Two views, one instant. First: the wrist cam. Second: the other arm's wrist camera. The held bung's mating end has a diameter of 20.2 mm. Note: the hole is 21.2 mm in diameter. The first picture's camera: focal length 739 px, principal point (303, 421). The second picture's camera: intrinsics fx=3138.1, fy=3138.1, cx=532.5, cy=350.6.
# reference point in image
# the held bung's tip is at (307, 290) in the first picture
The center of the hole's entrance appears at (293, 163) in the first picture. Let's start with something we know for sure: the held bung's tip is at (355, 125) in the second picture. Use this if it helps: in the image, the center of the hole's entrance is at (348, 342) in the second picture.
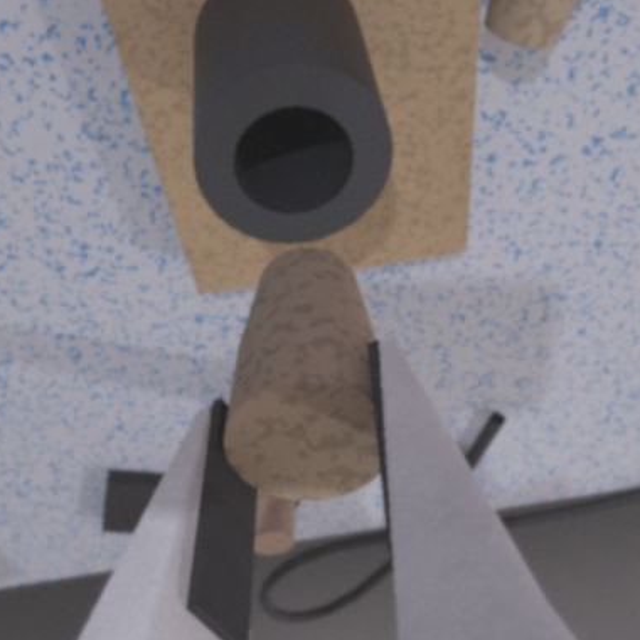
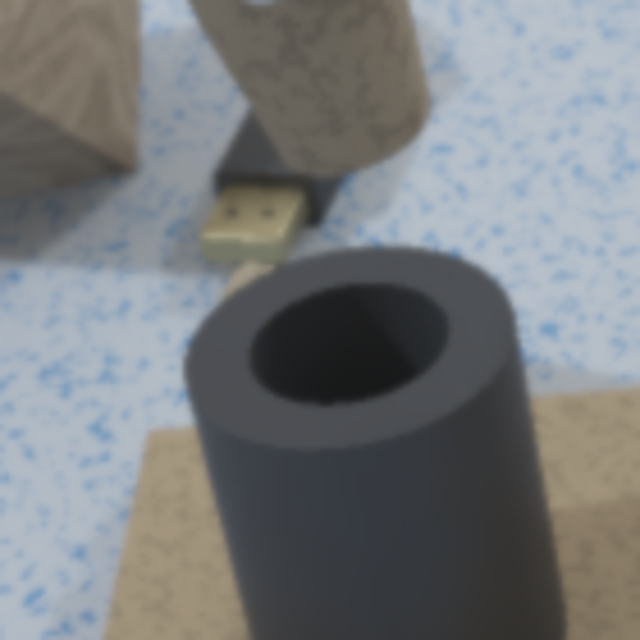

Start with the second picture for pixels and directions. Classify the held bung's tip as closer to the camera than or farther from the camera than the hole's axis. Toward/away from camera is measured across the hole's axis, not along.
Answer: closer
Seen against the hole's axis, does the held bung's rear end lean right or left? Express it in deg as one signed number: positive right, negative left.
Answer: -9
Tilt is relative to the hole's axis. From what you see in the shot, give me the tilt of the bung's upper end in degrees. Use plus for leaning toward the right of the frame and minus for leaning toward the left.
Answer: -9°
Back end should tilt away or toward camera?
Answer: away
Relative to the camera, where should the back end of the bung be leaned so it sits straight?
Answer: Away from the camera
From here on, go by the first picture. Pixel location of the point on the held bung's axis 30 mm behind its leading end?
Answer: (308, 422)
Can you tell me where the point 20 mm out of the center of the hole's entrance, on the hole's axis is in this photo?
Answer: (304, 235)
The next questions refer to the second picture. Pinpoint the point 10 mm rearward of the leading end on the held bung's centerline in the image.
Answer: (322, 44)
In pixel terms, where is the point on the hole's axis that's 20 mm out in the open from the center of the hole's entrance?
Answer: (314, 183)
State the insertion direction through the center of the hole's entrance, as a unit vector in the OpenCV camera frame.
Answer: [0.14, 0.79, 0.59]
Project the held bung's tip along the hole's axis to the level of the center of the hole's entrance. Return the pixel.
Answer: (399, 342)
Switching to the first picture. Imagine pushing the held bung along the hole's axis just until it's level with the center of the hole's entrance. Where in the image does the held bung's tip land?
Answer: (294, 190)
